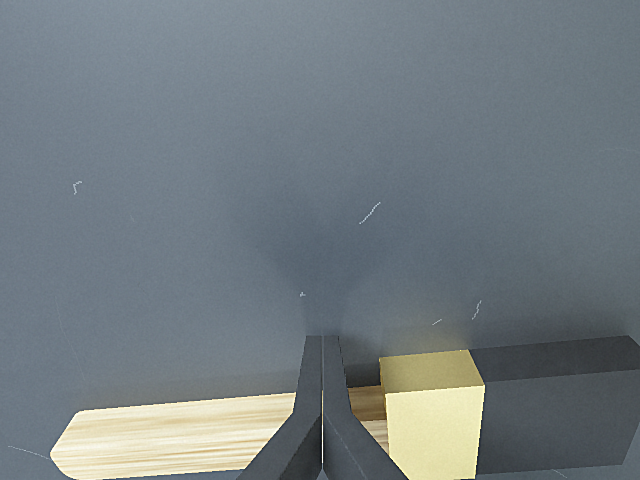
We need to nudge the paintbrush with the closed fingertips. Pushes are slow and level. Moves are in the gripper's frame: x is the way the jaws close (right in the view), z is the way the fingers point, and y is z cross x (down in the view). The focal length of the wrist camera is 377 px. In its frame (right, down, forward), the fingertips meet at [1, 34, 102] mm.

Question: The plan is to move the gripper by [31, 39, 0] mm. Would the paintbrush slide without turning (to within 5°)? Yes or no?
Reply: Yes

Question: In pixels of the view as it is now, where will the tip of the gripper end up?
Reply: [419, 452]

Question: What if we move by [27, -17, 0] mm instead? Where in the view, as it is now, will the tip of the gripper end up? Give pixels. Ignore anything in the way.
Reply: [431, 314]
